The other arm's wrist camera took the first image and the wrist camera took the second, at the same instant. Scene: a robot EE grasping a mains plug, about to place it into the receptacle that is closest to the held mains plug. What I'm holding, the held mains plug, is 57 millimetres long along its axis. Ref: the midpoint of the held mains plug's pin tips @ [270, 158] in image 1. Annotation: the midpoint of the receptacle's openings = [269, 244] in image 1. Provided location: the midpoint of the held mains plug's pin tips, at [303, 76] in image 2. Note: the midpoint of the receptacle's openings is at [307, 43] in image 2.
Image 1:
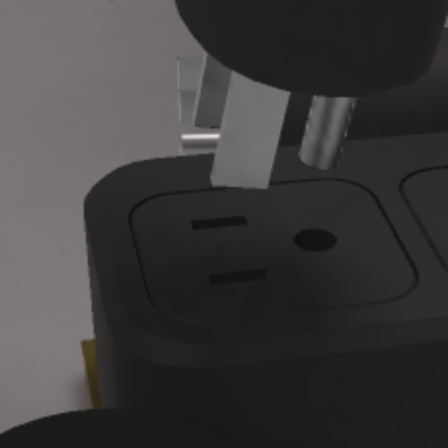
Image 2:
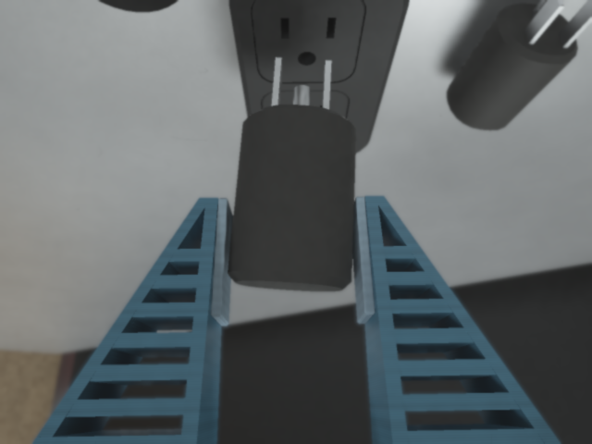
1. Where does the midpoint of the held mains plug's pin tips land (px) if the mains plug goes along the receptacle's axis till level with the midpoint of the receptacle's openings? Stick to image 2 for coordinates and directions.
[302, 42]
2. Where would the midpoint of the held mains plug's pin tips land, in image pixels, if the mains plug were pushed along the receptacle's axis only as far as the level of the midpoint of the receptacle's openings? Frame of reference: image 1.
[268, 251]
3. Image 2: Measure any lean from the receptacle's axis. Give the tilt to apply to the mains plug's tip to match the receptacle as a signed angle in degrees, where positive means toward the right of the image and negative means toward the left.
-4.9°
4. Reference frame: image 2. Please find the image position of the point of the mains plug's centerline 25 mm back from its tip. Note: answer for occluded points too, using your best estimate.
[297, 162]
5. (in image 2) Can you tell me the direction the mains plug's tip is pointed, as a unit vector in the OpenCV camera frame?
[0.06, -0.97, 0.23]
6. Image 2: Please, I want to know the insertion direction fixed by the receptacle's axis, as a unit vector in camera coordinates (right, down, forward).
[-0.02, -0.92, 0.40]
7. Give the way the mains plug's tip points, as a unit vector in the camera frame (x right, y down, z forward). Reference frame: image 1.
[-0.19, 0.71, 0.68]
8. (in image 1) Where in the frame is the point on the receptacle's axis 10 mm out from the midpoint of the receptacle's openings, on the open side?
[270, 172]
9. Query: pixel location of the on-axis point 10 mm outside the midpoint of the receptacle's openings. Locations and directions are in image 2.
[308, 70]
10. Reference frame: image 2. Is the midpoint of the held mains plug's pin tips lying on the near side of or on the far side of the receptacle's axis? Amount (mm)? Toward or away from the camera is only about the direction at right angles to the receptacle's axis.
1 mm to the near side
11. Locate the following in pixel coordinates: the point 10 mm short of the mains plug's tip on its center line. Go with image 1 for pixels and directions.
[288, 80]
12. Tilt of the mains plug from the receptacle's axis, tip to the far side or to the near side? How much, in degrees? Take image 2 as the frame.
9.9° to the near side
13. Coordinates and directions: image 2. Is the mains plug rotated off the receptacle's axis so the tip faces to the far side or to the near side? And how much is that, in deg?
9.9° to the near side
